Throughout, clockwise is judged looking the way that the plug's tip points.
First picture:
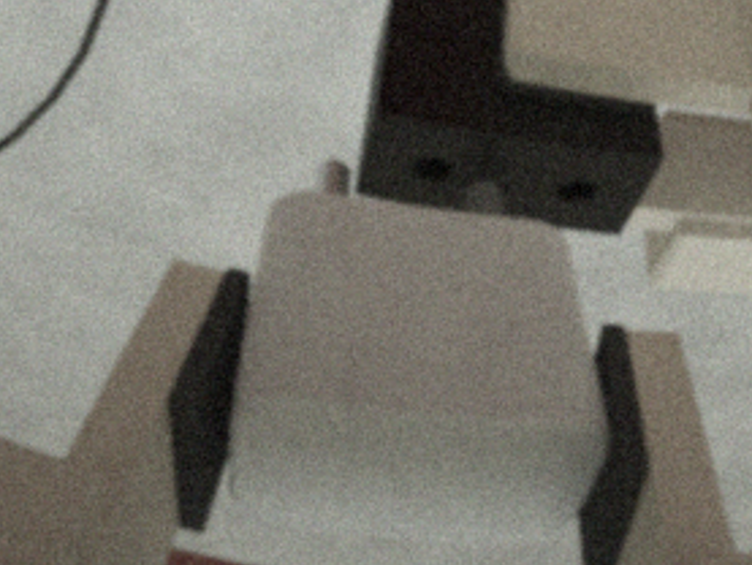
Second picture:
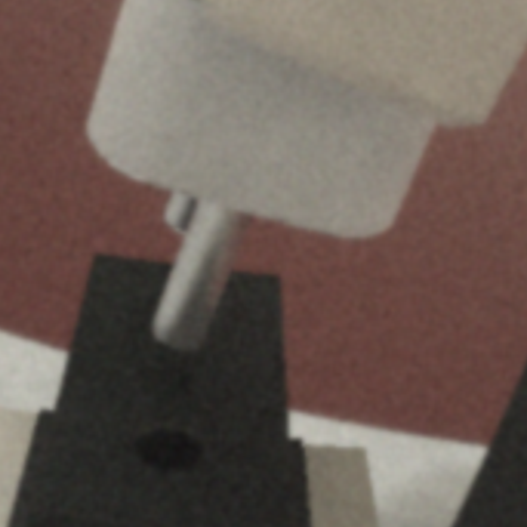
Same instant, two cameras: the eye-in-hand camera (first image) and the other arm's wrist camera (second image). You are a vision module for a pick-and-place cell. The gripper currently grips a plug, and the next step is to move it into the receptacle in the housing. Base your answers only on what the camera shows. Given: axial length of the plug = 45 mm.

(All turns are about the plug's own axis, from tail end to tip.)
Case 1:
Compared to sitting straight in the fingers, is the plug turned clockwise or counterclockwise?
clockwise
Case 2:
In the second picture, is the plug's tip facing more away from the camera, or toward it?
away
